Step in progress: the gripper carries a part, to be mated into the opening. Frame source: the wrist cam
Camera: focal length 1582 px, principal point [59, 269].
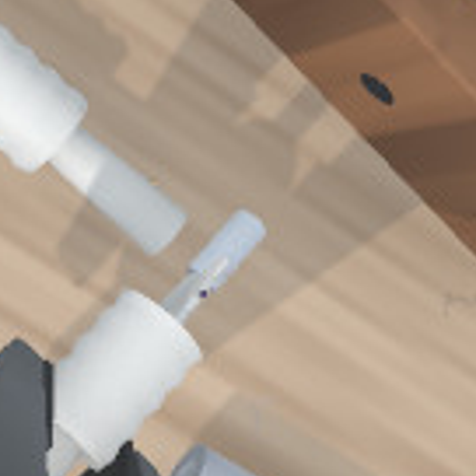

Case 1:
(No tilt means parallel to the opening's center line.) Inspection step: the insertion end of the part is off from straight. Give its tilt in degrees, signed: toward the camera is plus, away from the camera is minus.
-3°
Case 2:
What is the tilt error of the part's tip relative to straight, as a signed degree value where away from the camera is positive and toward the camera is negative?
+3°
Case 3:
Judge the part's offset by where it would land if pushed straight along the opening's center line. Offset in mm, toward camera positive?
2.8 mm
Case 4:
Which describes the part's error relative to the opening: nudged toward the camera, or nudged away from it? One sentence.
It's nudged toward the camera.
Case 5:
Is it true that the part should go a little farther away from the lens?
Yes
